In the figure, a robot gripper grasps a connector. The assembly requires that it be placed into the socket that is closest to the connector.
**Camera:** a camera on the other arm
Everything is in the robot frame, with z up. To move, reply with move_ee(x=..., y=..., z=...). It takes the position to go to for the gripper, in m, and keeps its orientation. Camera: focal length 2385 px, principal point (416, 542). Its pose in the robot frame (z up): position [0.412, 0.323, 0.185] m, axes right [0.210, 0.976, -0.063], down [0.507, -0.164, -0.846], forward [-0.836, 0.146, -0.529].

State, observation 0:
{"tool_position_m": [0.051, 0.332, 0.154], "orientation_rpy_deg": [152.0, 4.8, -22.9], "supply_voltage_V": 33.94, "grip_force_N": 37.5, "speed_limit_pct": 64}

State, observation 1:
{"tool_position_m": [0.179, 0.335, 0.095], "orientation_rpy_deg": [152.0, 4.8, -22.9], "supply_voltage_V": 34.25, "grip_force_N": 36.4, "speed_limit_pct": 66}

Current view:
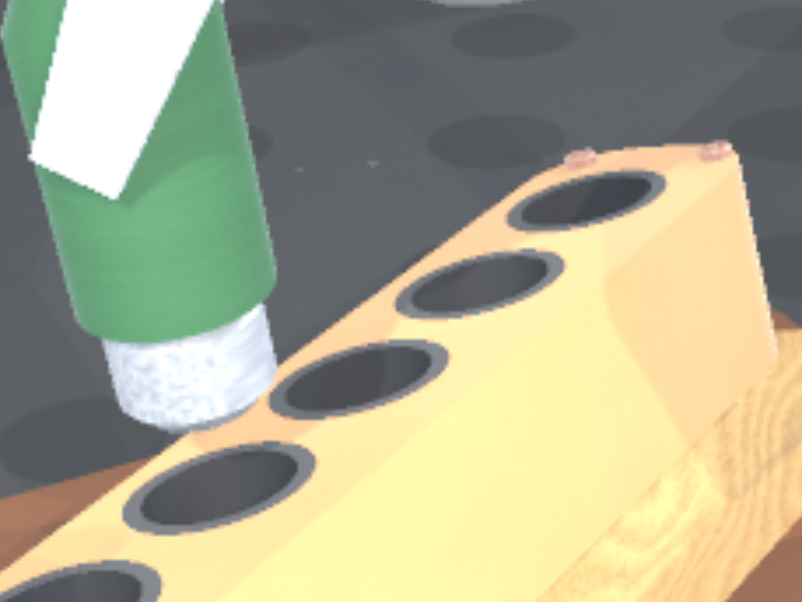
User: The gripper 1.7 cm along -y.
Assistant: move_ee(x=0.179, y=0.318, z=0.095)
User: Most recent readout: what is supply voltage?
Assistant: 34.25 V
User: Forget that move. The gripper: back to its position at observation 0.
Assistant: move_ee(x=0.051, y=0.332, z=0.154)
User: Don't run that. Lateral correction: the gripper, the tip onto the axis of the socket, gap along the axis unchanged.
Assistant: move_ee(x=0.179, y=0.334, z=0.095)
